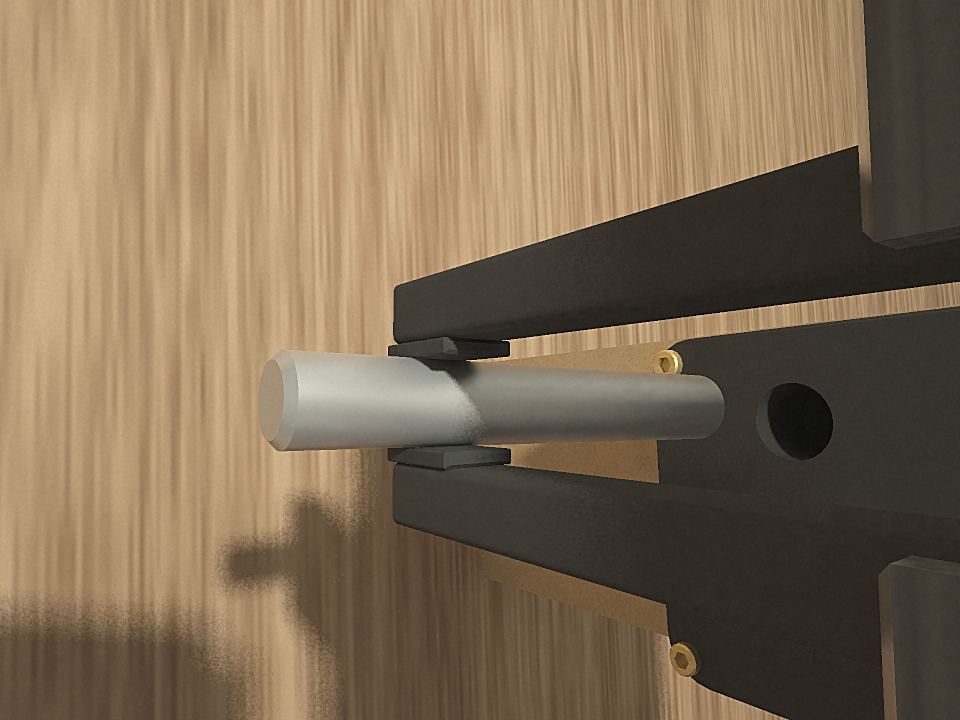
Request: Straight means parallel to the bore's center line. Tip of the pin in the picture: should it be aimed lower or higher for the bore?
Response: higher
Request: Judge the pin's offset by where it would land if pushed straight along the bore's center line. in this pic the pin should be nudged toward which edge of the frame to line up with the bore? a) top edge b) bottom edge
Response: b
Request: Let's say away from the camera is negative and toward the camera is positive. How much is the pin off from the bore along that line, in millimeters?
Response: -6.7 mm
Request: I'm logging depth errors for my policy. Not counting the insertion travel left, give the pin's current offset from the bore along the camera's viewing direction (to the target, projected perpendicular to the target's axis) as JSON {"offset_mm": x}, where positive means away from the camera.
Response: {"offset_mm": 6.7}
